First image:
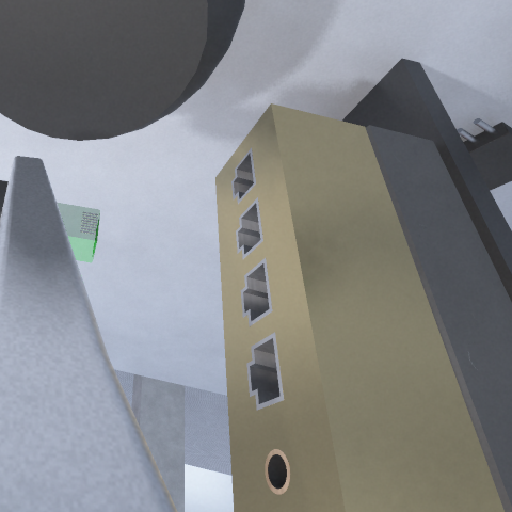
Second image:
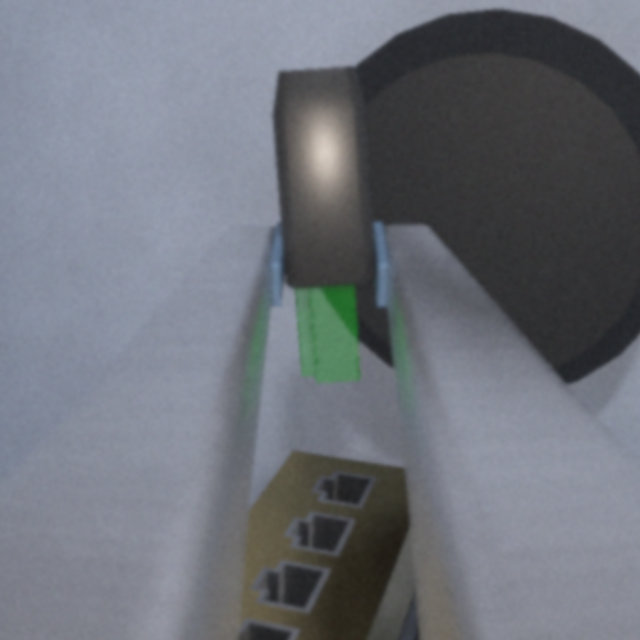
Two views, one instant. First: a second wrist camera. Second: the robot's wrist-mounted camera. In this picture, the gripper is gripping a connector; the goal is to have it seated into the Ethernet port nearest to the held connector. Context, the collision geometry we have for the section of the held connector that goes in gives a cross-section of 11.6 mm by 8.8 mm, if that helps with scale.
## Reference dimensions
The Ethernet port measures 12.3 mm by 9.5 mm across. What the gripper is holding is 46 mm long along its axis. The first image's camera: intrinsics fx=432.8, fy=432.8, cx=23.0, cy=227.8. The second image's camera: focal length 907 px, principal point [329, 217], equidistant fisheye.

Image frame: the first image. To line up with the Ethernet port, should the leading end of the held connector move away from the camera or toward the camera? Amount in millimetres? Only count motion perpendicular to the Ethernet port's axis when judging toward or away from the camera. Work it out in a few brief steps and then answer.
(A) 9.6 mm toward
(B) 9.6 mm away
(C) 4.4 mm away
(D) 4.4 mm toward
The first image: leading end at [96, 235], Ethernet port at [257, 292]
The second image: leading end at [337, 370], Ethernet port at [294, 585]
Let g be the gap along the axis, d the offset away from the first image's camera, and s the offset downward in the first image
s ≈ -3.4 mm
In the first image it looks 34.1 mm out along the axis: 0.88 g + 0.47 d + 0.01 s = 34.1
In the second image it looks 5.4 mm across the axis (right is positive): -0.63 d - 0.78 s = 5.4
Solving: g = 41.1 mm, d = -4.4 mm
Answer: C
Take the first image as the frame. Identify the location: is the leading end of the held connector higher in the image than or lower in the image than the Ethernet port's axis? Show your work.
Leading end at [96, 235], Ethernet port at [257, 292]
Gap along the axis ≈ 41.0 mm
Pushed straight in, it lands at [271, 280]
Its miss has a component of 14.6 px up in the image
Scale that way ≈ 4.29 px/mm
Offset = 14.6 / 4.29 = 3.4 mm
Answer: Higher
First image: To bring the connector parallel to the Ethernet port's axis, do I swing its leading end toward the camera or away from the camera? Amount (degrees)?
5 degrees away
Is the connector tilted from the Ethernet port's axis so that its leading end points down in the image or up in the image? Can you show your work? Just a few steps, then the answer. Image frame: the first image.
Leading end at [96, 235]
10 mm back along its center line: [53, 228]
If it were straight, that would be at [54, 225]
The difference has a component of 3.2 px down in the image
At about 4.32 px/mm, that's 3.2 / 4.32 = 0.7 mm
Its tail end leans asin(0.7 / 10) = 4° that way, so its leading end points up in the image
Answer: Up
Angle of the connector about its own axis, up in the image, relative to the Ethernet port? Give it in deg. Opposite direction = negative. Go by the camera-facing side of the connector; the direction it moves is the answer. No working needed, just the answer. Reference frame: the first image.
+15
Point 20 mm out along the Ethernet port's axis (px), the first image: [175, 271]
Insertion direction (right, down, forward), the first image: [0.97, 0.25, -0.02]
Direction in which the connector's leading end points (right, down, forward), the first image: [0.98, 0.18, -0.11]
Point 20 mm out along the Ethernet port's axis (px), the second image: [298, 485]
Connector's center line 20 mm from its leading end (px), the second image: [328, 242]
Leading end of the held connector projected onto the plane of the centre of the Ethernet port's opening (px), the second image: [325, 590]
